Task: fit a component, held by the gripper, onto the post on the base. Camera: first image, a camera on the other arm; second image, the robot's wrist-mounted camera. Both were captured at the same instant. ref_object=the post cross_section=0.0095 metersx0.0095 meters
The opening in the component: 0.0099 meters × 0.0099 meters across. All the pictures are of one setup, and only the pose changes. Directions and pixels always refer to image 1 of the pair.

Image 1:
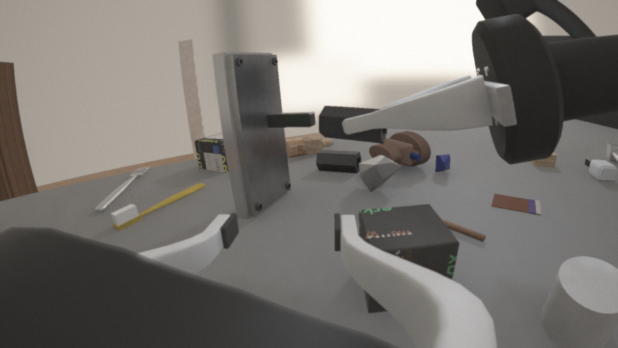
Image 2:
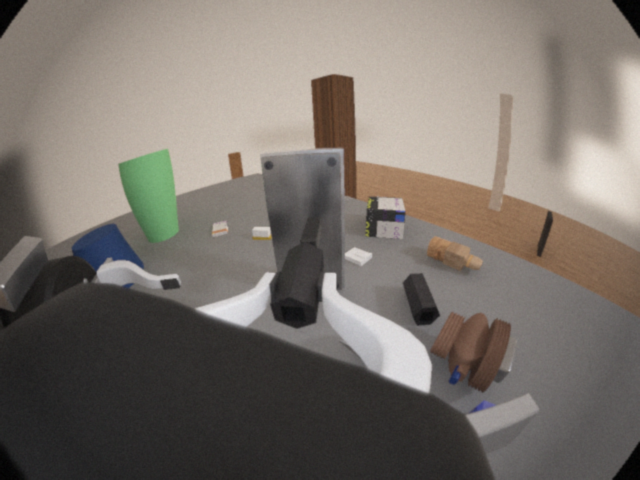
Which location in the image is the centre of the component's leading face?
(324, 121)

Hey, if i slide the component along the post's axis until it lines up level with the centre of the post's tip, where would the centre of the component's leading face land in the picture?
(313, 121)

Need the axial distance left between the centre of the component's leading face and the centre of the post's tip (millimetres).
8.4 mm

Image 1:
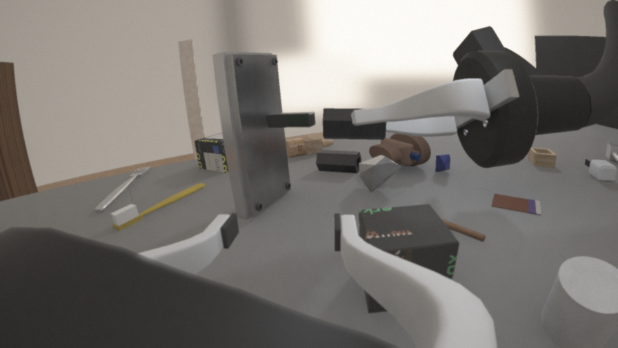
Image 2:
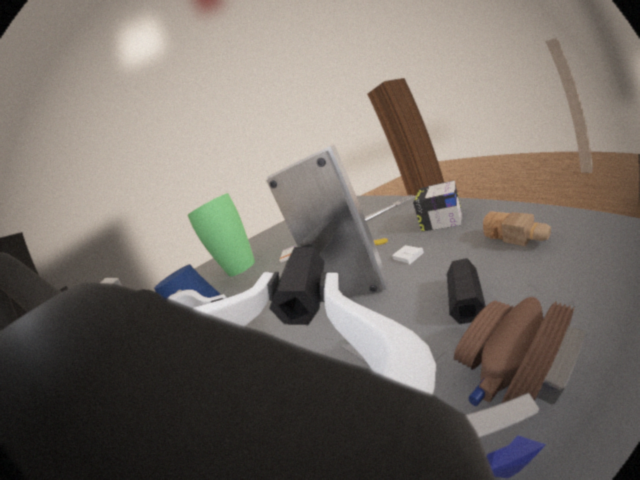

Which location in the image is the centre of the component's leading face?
(323, 123)

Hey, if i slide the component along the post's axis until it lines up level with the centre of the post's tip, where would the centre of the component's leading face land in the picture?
(313, 123)

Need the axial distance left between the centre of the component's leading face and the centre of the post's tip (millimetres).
7.6 mm

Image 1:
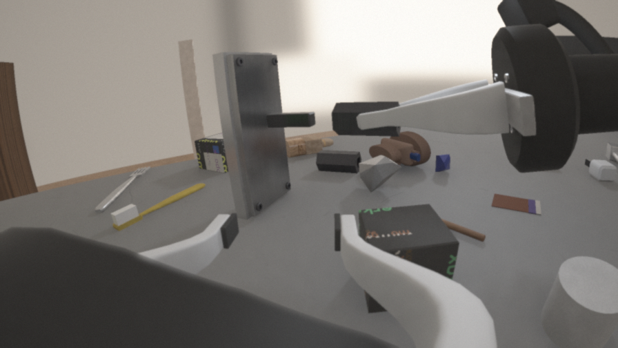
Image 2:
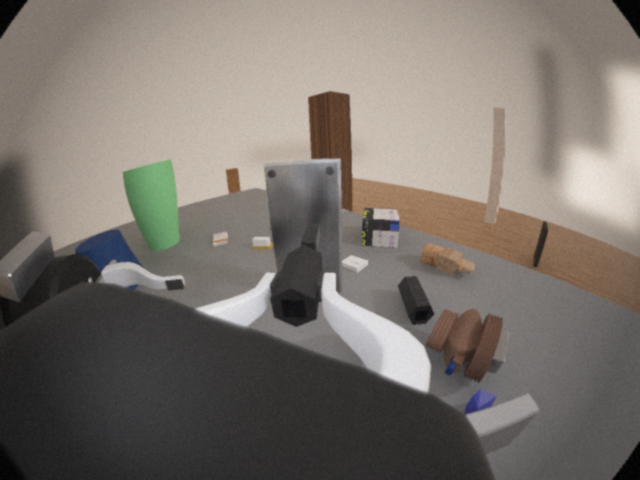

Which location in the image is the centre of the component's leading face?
(337, 119)

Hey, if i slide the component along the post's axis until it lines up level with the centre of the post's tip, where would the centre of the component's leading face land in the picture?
(312, 119)

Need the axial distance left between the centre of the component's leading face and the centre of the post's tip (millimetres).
17.4 mm
